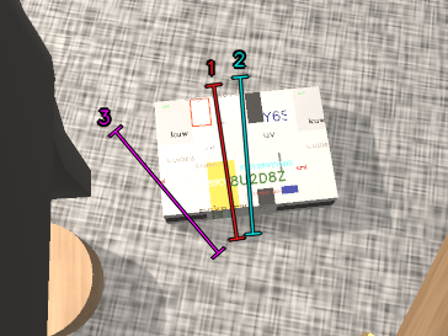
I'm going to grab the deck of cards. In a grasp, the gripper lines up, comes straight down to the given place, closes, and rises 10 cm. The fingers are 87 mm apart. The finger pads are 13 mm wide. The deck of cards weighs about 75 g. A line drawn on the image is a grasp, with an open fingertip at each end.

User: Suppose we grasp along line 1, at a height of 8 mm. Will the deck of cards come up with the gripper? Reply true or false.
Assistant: true
